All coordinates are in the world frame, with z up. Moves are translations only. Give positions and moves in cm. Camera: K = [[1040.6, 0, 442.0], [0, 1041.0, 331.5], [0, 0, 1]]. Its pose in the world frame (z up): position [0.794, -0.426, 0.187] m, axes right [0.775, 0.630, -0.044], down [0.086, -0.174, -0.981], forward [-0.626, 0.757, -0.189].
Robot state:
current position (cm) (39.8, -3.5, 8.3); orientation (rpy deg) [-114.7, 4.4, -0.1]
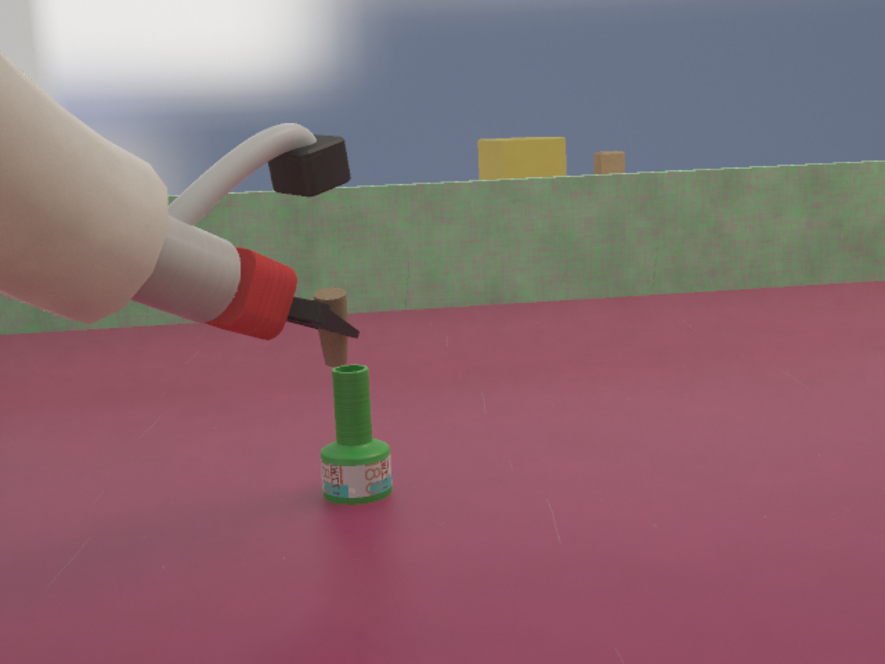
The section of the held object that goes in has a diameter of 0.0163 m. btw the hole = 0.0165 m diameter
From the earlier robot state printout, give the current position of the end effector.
(39.8, -3.5, 8.3)

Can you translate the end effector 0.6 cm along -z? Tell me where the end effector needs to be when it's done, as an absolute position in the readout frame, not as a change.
(39.8, -3.5, 7.7)
